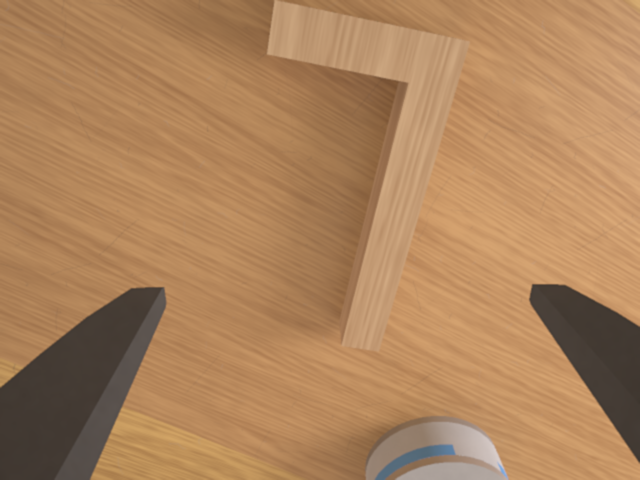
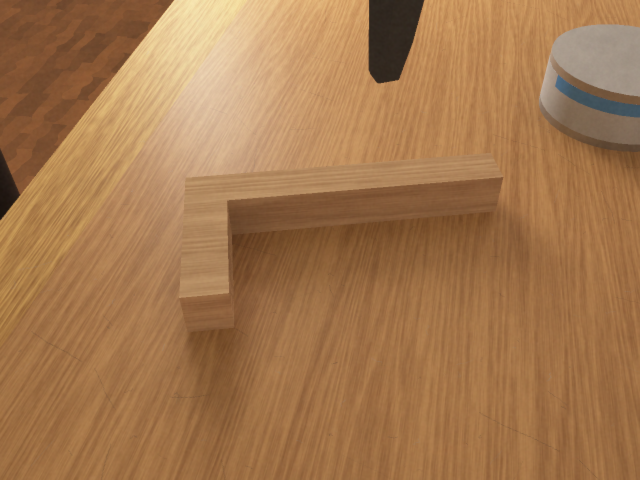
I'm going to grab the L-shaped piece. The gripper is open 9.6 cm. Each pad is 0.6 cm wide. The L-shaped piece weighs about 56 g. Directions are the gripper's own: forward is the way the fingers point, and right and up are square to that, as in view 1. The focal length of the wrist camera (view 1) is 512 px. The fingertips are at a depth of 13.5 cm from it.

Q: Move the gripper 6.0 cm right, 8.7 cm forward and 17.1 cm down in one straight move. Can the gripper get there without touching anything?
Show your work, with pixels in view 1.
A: Path of the gripper's tip: (349, 293) to (437, 477)
Height above the table: 12.2 cm to 3.5 cm
Nothing is in the way.
Answer: Yes
